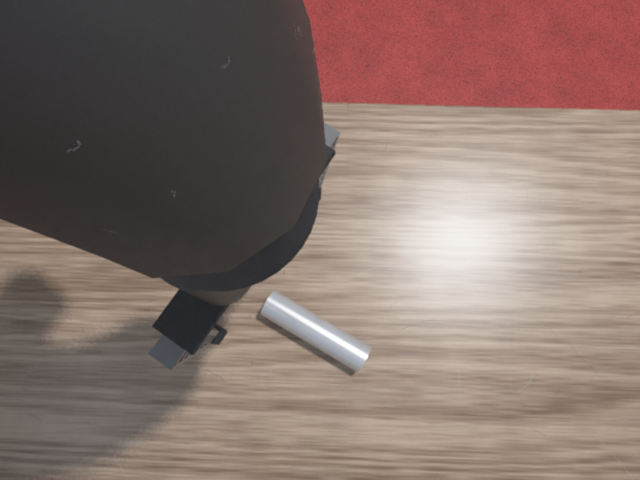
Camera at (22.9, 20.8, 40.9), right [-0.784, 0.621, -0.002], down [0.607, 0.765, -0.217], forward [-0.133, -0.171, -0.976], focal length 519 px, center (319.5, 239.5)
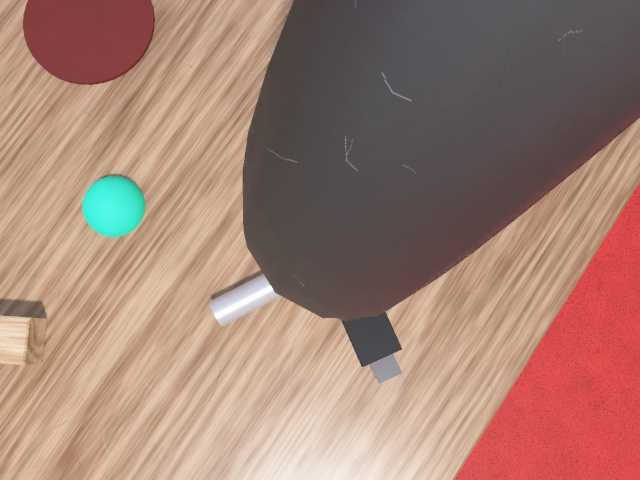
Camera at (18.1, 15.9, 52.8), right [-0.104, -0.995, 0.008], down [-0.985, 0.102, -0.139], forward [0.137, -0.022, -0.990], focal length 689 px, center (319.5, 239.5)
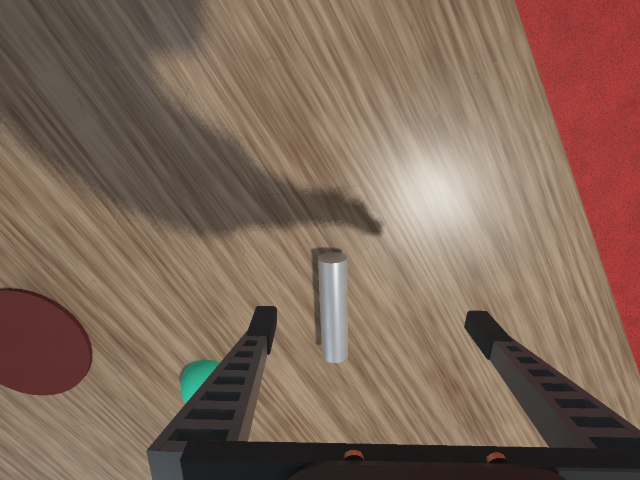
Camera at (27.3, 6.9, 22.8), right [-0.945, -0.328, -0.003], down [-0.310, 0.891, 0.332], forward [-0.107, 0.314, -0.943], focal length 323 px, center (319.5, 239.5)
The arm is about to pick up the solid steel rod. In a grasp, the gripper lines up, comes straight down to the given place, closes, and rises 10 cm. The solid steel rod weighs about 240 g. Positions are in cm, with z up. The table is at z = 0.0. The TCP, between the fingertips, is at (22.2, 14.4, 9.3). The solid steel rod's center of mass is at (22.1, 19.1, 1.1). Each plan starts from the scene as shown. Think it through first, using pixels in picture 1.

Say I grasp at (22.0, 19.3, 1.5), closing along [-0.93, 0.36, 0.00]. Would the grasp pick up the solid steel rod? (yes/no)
Open fingertips: (259, 351) and (375, 314)
Their height above the table: 1.5 cm
Way in: clear.
The fingers overlap it by 0.6 cm from their tips.
They meet a corner or a slope.
That's too steep for friction to hold.
Answer: no

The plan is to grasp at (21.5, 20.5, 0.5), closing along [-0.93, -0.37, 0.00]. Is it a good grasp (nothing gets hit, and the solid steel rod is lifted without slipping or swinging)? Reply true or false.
Open fingertips: (302, 395) and (361, 289)
Their height above the table: 0.5 cm
Way in: clear.
The fingers overlap it by 1.6 cm from their tips.
Width at the pads: 2.1 cm
Once gripped, the pads press on it head-on.
Weight: about 240 g
Center of mass: (315, 330), 1.5 cm horizontally from the middle of where it's gripped
The pads can hold that.
Answer: true

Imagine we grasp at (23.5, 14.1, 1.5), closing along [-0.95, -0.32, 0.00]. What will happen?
Open fingertips: (224, 341) and (292, 241)
Their height above the table: 1.5 cm
Way in: clear.
Between the pads: nothing. They close 0.6 cm to the side of it.
Answer: The fingers miss it, and close on air.

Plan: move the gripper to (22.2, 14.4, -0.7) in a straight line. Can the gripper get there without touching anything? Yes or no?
Path of the gripper's tip: (265, 264) to (278, 285)
Height above the table: 9.3 cm to -0.7 cm
After 9.4 cm, a finger hits the table at (232, 340).
Answer: No

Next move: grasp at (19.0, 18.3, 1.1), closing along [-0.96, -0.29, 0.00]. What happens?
Open fingertips: (306, 347) and (373, 250)
Their height above the table: 1.1 cm
Way in: clear.
The fingers overlap it by 1.1 cm from their tips.
Width at the pads: 2.0 cm
Once gripped, the pads press on it head-on.
Weight: about 240 g
Center of mass: (315, 330), 0.1 cm horizontally from the middle of where it's gripped
The pads can hold that.
Answer: It's held firmly, and lifts cleanly.

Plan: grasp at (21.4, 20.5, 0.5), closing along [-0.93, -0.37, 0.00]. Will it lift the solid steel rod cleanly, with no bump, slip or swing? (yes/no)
Open fingertips: (303, 394) and (362, 289)
Their height above the table: 0.5 cm
Way in: clear.
The fingers overlap it by 1.7 cm from their tips.
Width at the pads: 2.0 cm
Once gripped, the pads press on it head-on.
Weight: about 240 g
Center of mass: (315, 330), 1.6 cm horizontally from the middle of where it's gripped
The pads can hold that.
Answer: yes
